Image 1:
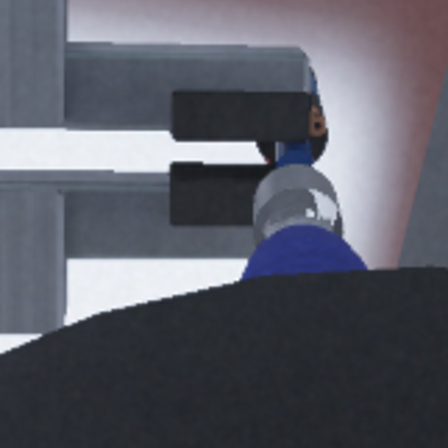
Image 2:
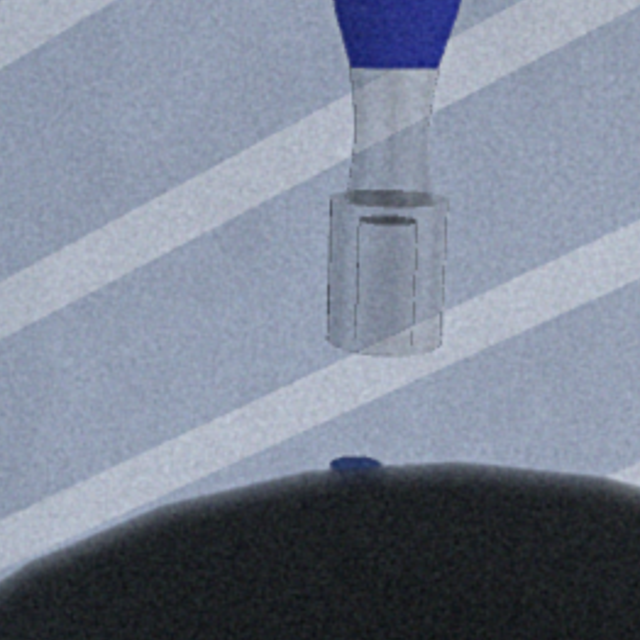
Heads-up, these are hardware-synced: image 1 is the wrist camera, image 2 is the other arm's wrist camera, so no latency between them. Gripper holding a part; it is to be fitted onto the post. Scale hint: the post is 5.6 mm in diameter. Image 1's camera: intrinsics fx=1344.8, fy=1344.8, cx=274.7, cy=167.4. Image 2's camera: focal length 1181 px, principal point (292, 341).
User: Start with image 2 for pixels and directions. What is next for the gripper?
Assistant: Move the part 2.3 mm to the left. Then slide it straight on.
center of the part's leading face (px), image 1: (295, 205)
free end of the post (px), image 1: (295, 168)
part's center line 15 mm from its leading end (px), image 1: (298, 233)
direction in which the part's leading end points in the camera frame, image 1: [-0.01, -0.21, 0.98]
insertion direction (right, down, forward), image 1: [-0.01, -0.22, 0.98]
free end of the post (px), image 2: (356, 465)
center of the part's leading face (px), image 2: (383, 341)
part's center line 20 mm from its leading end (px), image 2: (391, 142)
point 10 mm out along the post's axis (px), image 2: (359, 374)
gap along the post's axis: 13.5 mm
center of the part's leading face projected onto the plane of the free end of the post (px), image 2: (378, 466)
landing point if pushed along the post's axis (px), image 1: (293, 183)
